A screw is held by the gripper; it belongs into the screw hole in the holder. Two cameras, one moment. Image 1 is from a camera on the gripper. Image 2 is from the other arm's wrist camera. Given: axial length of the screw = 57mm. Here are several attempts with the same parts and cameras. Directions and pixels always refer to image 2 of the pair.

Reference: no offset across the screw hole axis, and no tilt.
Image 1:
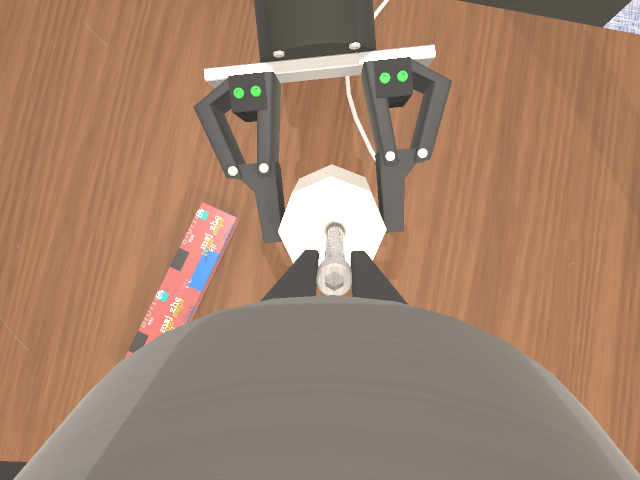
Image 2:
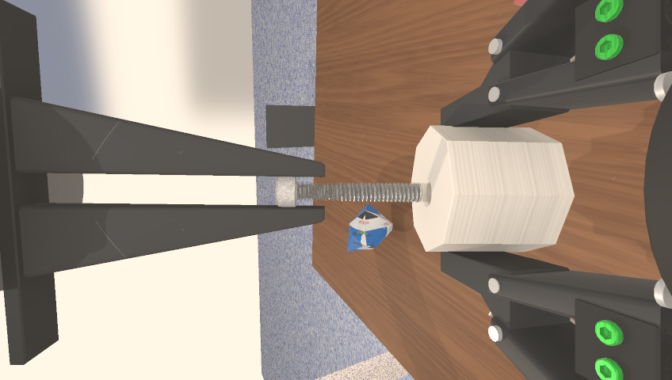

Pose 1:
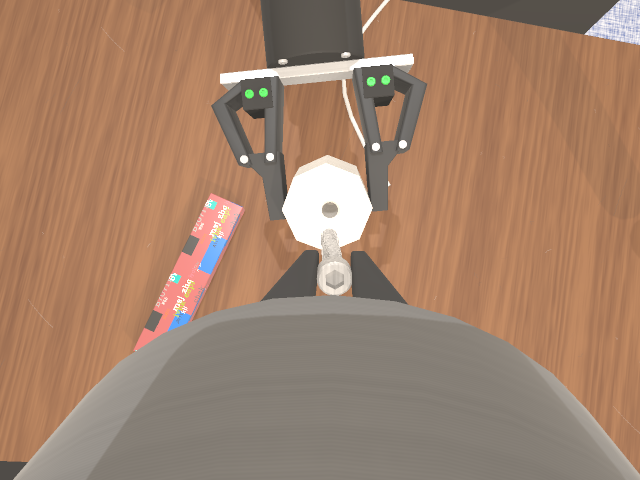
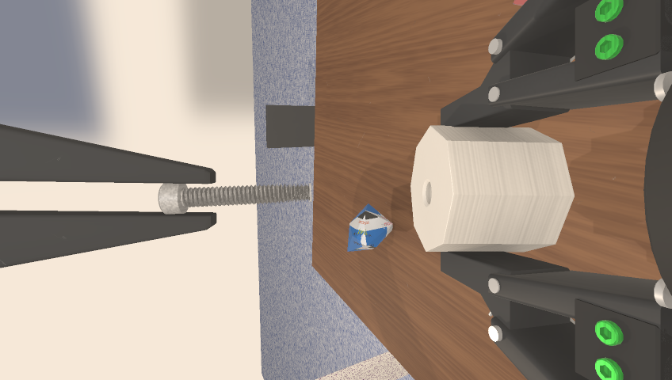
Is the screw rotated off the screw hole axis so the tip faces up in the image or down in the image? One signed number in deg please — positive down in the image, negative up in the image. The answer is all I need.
-3
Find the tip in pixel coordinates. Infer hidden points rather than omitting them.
x=311, y=192
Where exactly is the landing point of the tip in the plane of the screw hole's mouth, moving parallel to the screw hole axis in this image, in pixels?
x=425, y=193
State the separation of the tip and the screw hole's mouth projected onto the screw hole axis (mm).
47 mm

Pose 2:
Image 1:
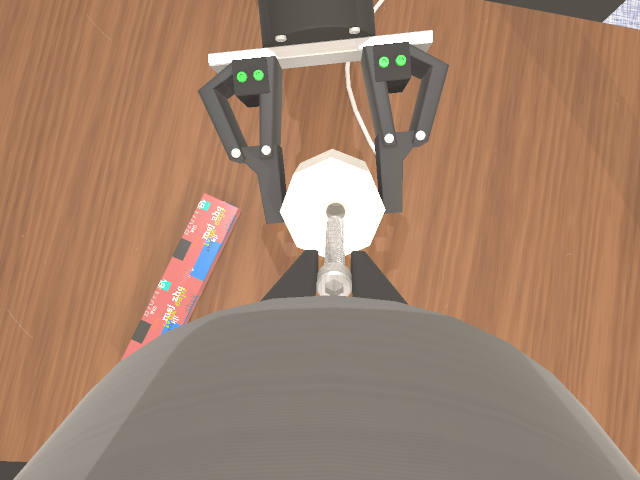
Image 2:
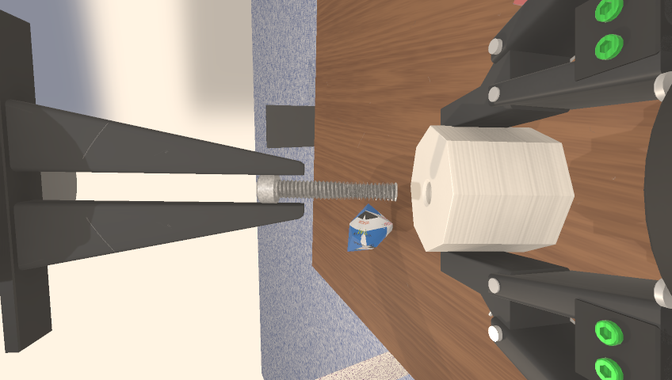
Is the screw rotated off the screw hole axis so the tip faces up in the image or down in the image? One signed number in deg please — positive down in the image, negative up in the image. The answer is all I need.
1
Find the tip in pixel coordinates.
x=396, y=192
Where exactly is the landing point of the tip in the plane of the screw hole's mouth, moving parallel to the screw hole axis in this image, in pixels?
x=425, y=192
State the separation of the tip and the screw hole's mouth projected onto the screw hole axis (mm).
12 mm
